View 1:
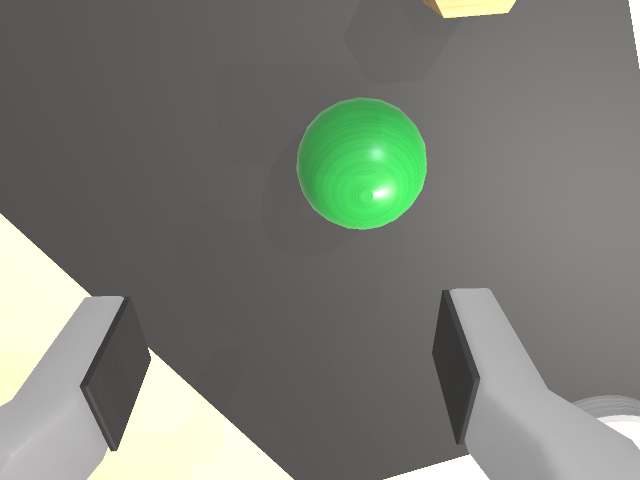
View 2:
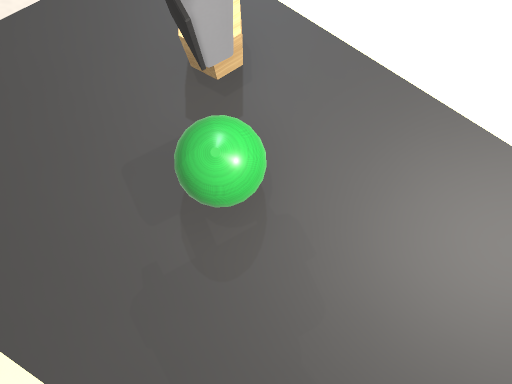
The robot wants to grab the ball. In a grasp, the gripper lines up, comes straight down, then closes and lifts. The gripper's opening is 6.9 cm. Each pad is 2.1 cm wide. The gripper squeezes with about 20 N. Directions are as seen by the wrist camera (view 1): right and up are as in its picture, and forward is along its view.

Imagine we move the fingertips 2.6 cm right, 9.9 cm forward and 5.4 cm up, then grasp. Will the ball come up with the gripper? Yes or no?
Yes

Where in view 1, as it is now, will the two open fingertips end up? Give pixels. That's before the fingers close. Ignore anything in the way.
(285, 166) and (439, 163)

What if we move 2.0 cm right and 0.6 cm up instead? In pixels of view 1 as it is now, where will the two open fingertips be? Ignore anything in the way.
(227, 303) and (521, 297)

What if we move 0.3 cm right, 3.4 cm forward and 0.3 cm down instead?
(193, 316) and (418, 312)

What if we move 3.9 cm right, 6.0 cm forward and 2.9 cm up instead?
(311, 216) and (501, 212)
